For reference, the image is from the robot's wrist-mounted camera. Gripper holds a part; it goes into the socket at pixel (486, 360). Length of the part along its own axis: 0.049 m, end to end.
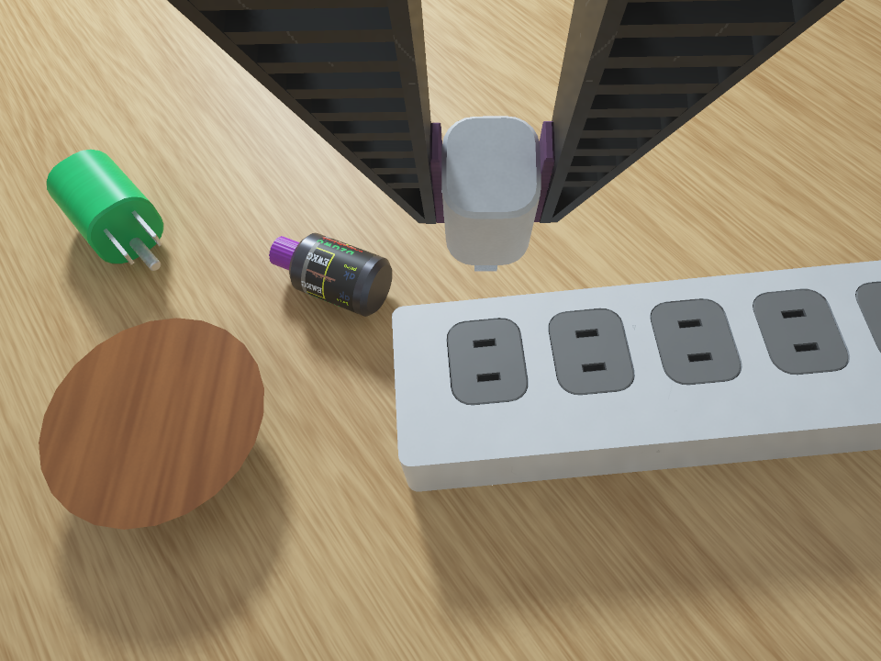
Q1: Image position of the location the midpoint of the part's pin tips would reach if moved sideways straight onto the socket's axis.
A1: [485, 283]

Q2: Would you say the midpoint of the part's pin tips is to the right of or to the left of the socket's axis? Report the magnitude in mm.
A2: 0.0 mm

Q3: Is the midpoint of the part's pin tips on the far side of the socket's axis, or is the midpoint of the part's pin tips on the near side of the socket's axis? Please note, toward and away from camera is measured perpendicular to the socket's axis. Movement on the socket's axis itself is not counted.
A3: far side

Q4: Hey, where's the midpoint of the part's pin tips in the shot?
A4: [485, 247]

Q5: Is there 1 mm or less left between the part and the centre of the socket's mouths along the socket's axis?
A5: no

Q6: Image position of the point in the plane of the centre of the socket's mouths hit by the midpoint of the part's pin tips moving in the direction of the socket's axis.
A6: [486, 328]

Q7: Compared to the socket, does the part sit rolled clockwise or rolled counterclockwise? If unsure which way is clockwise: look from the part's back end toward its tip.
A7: clockwise

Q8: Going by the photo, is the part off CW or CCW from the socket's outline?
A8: It's off 5° CW.

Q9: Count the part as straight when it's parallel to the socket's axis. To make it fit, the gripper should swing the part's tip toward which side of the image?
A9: Right

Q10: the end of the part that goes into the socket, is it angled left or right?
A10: left

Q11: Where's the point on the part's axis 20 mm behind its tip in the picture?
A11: [487, 218]

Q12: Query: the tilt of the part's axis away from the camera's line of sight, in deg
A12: 22

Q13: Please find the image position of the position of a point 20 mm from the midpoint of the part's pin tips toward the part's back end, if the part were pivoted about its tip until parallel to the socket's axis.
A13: [484, 201]

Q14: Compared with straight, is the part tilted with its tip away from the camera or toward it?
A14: It's tilted with its tip away from the camera.

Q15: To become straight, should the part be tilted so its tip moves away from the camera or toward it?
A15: It should be tilted so its tip moves toward the camera.
